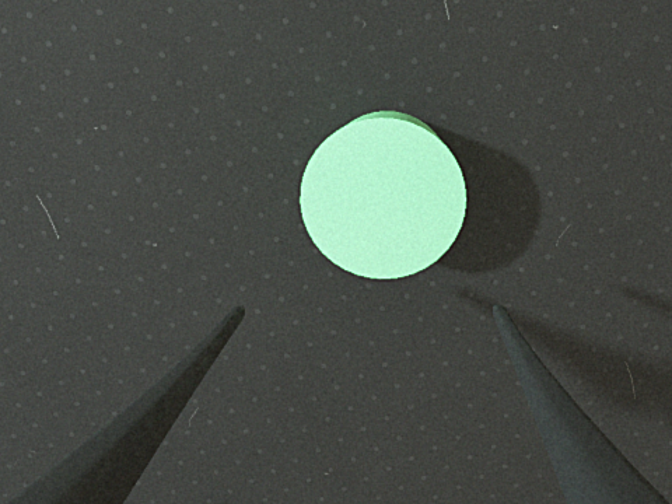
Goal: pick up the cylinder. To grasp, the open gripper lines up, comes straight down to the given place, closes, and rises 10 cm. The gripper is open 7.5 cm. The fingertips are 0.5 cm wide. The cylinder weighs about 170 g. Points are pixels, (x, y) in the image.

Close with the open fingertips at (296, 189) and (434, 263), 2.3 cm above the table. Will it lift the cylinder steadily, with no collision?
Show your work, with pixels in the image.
Way in: clear.
The fingers overlap it by 3.5 cm from their tips.
They meet a corner or a slope.
That's too steep for friction to hold.
Answer: No
